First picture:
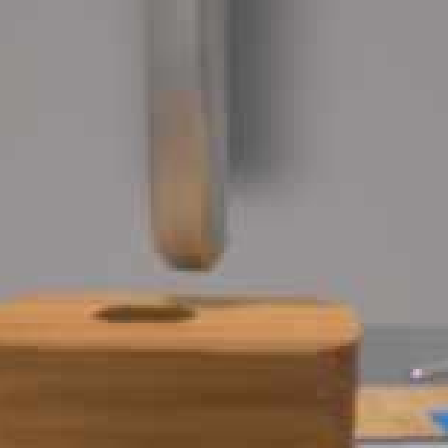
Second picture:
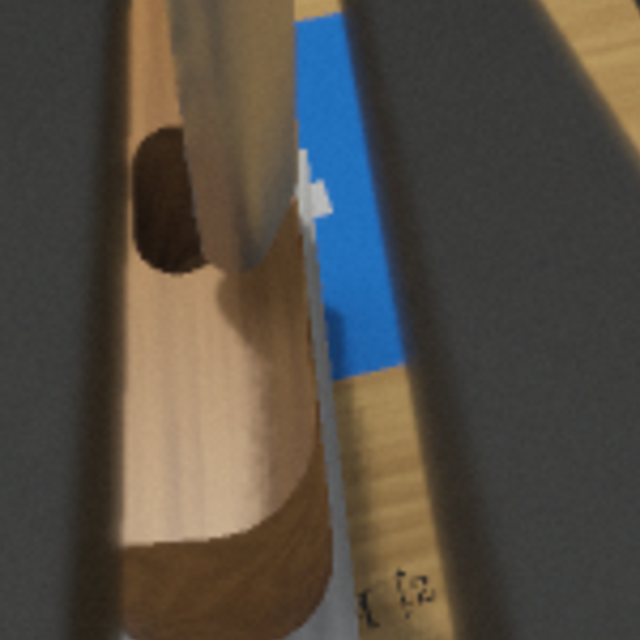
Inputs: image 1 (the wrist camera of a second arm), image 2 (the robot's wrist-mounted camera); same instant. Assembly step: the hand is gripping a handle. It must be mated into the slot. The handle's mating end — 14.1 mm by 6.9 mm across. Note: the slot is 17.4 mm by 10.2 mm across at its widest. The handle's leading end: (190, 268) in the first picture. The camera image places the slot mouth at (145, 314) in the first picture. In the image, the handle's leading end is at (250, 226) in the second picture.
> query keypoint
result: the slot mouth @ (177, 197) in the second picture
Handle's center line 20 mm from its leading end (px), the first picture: (187, 150)
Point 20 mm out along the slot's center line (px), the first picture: (141, 194)
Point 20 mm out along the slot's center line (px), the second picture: (154, 107)
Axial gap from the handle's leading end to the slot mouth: 6 mm
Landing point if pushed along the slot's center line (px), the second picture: (255, 250)
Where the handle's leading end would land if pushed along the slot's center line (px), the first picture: (190, 302)
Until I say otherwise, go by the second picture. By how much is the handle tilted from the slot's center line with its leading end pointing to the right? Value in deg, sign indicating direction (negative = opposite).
-3
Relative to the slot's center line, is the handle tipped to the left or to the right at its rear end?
Right
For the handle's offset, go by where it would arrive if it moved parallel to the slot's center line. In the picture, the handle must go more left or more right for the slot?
More left
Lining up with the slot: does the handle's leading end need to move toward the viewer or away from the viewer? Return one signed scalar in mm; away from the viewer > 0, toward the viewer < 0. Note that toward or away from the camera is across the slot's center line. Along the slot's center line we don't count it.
8
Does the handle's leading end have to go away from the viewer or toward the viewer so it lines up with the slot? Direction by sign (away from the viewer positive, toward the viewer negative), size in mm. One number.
8
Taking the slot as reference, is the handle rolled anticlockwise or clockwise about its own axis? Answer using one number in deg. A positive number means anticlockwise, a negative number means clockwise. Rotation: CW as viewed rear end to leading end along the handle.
-29
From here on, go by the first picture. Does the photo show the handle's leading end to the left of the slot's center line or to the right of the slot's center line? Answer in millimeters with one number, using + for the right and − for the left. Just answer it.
8
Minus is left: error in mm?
8 mm
